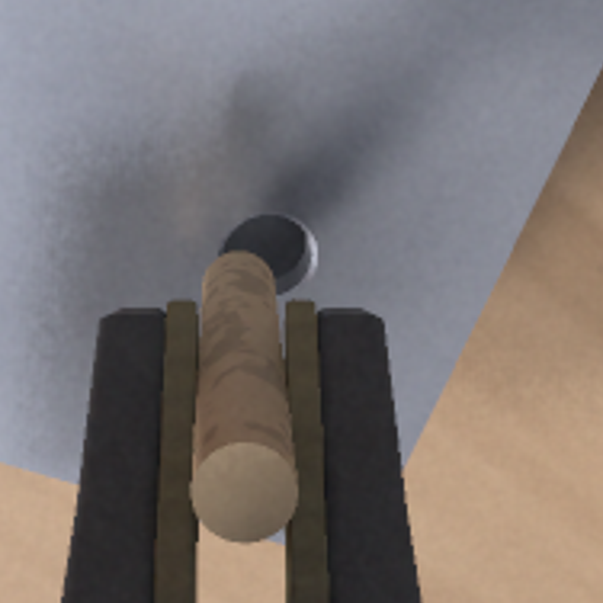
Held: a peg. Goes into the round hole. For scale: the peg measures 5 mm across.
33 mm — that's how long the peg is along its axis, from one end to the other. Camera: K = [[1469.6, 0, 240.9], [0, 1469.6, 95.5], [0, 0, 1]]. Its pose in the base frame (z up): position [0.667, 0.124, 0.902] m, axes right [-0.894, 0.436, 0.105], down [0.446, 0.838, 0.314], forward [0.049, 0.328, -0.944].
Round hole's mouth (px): [267, 258]
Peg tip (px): [238, 286]
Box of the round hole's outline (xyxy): [222, 216, 312, 299]
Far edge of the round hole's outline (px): [278, 297]
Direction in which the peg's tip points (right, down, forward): [-0.01, -0.16, 0.99]
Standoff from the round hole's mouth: 4 mm
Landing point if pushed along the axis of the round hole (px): [233, 263]

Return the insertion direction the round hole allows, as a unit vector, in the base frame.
[0.00, 0.00, -1.00]

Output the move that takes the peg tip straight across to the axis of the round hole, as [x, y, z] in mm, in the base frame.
[-2.4, 0.8, 0.0]

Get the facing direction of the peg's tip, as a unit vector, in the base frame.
[-0.02, 0.18, -0.98]

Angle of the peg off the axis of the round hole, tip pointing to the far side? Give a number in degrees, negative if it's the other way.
10.1

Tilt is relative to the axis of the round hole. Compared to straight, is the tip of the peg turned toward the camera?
No

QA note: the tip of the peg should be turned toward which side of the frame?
Left

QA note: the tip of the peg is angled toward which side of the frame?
Right

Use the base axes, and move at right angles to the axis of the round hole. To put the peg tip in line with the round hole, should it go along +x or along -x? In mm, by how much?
-x, 2 mm

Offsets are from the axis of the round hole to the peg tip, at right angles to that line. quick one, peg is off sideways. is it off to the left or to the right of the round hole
to the left

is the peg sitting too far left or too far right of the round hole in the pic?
too far left
